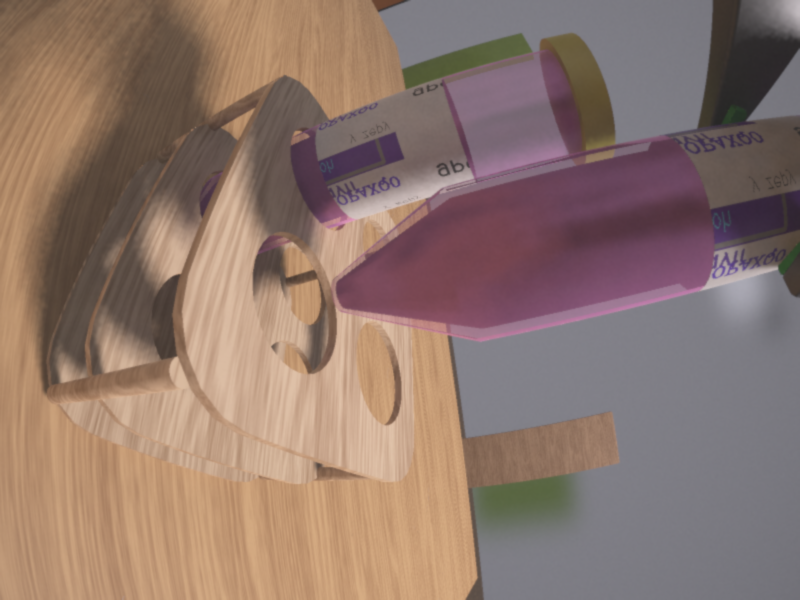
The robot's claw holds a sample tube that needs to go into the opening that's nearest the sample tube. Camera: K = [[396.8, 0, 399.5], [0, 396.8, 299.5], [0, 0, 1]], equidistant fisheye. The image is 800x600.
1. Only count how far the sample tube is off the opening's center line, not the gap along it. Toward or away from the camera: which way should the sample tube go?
Away from the camera

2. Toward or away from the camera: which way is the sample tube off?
Toward the camera

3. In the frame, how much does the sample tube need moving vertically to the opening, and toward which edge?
0.8 mm, toward the top edge
